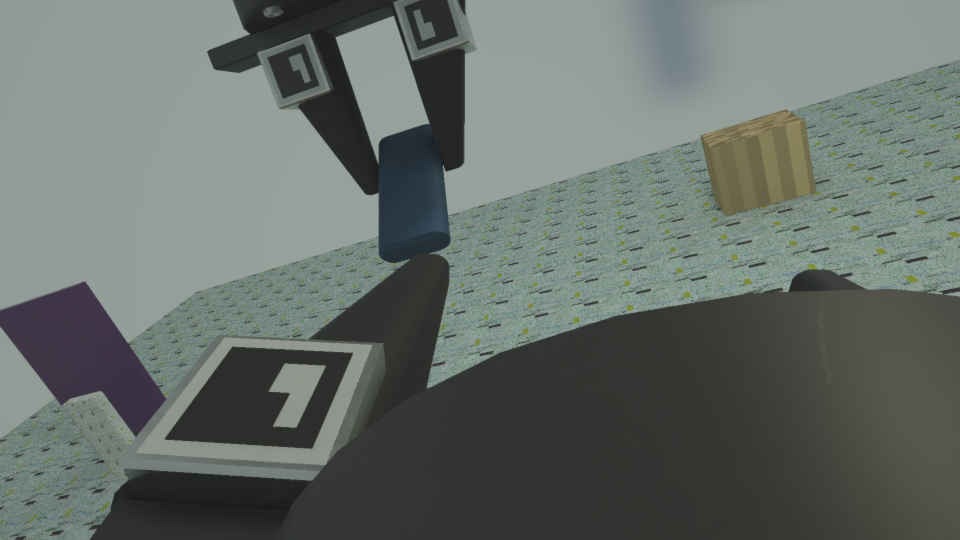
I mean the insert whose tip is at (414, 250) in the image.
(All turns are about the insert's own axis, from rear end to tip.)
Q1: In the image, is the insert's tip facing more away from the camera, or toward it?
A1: toward
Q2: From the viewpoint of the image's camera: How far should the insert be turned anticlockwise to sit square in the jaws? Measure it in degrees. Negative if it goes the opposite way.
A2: 0
